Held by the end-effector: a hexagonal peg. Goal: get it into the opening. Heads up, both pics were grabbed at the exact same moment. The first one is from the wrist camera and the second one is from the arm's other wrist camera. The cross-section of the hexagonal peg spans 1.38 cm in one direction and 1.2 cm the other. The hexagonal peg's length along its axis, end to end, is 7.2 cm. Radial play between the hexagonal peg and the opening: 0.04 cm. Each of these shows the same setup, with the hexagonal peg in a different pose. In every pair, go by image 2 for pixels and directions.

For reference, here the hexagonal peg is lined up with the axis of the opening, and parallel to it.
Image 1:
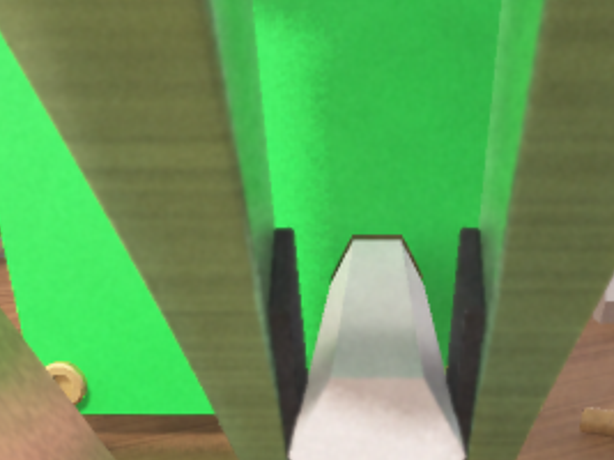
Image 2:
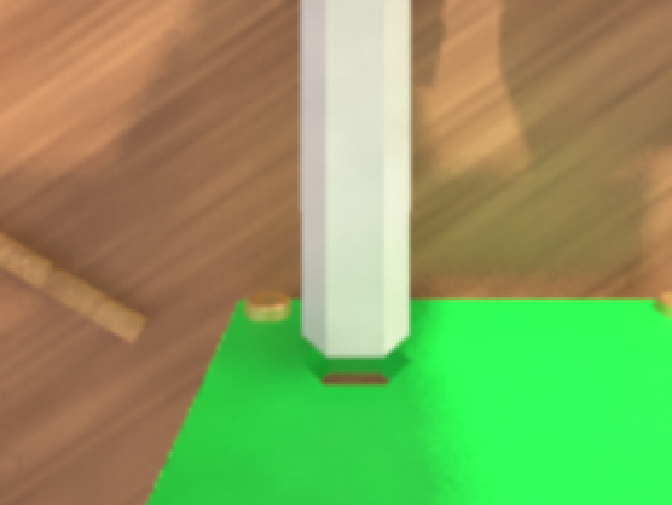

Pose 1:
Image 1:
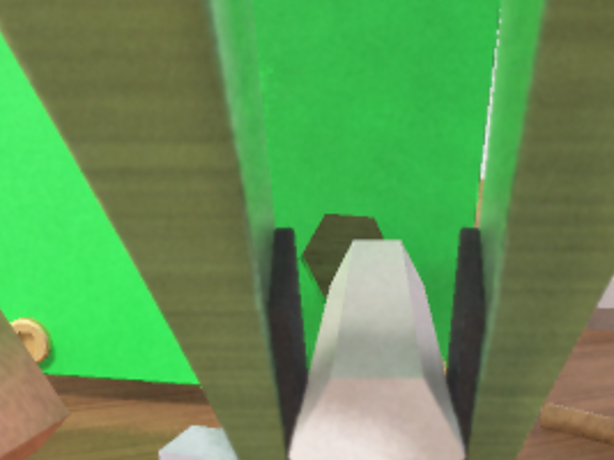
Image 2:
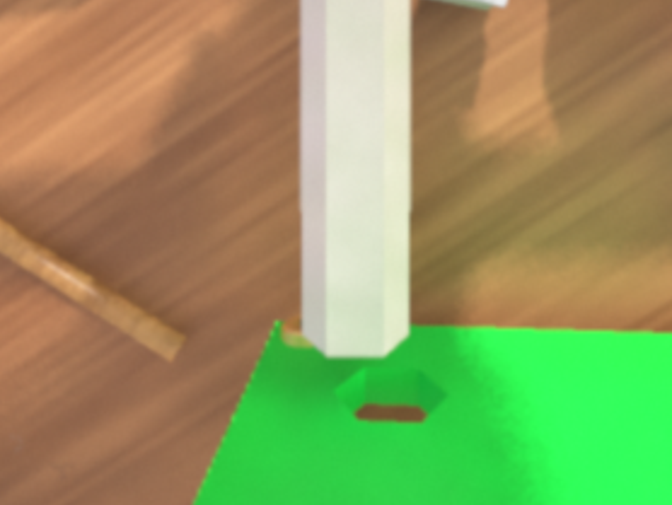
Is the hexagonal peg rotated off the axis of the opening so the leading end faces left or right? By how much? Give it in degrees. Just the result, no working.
0.0°

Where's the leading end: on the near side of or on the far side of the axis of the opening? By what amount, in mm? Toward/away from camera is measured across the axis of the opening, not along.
Far side, 2.1 mm
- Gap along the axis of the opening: 6.7 mm

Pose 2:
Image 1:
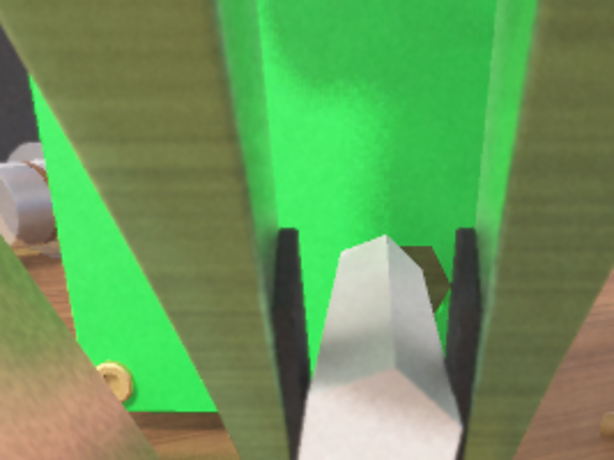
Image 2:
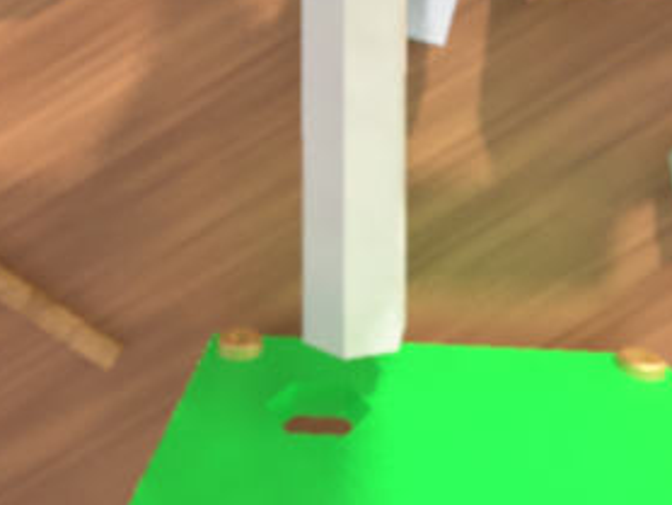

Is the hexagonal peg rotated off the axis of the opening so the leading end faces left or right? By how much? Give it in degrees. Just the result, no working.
Right, 2.9°

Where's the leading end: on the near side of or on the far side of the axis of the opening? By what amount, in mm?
Near side, 2.6 mm
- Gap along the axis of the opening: 11.4 mm

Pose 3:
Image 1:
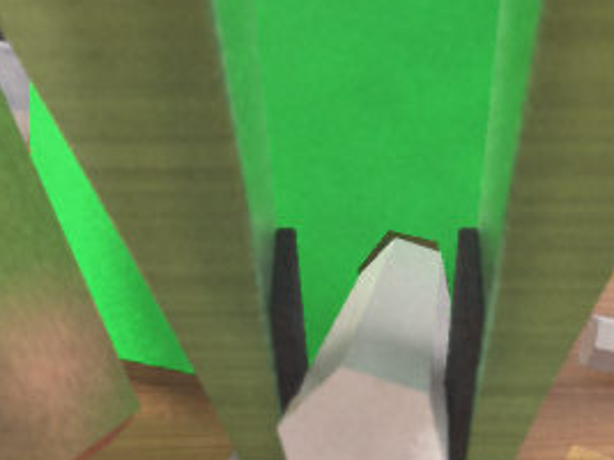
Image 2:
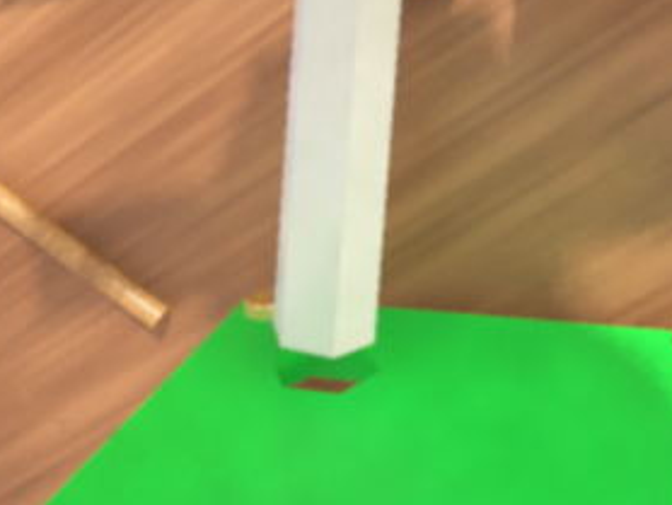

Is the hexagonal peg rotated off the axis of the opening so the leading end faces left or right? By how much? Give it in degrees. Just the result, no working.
Left, 4.3°

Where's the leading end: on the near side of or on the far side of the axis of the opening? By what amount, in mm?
Far side, 0.2 mm
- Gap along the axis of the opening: 4.4 mm

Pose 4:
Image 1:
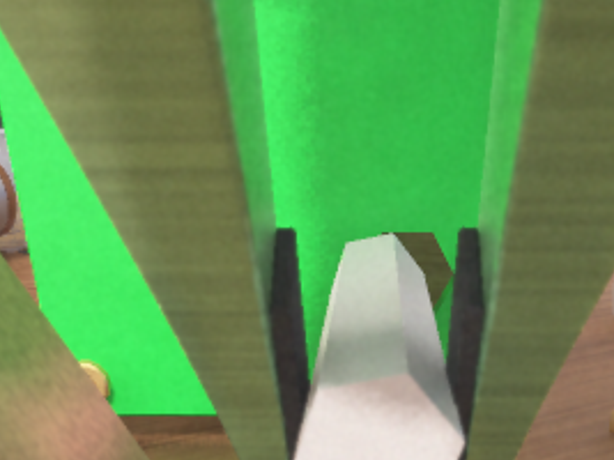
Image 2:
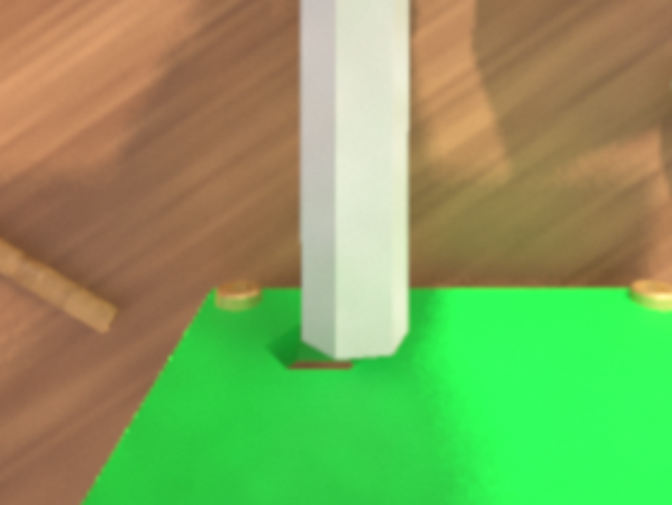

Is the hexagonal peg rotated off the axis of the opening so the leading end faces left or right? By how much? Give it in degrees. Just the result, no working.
0.0°
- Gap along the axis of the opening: 1.4 mm

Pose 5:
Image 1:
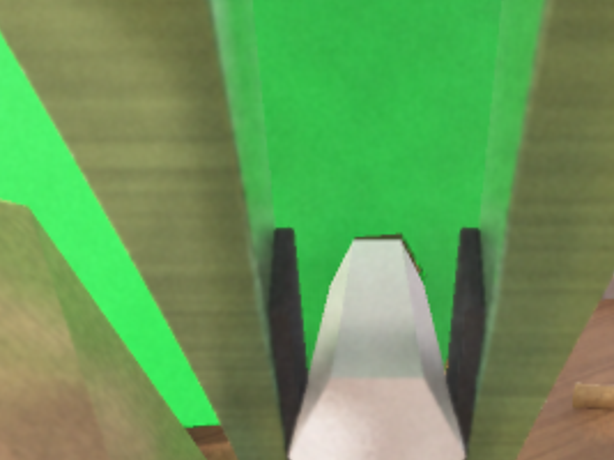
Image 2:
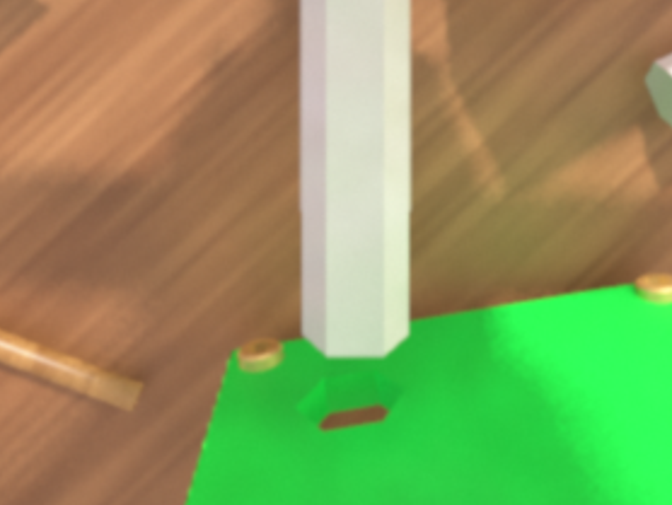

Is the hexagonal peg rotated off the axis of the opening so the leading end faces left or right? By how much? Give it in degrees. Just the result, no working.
Left, 8.4°

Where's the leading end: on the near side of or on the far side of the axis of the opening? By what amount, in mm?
Near side, 0.9 mm
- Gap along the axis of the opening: 8.8 mm
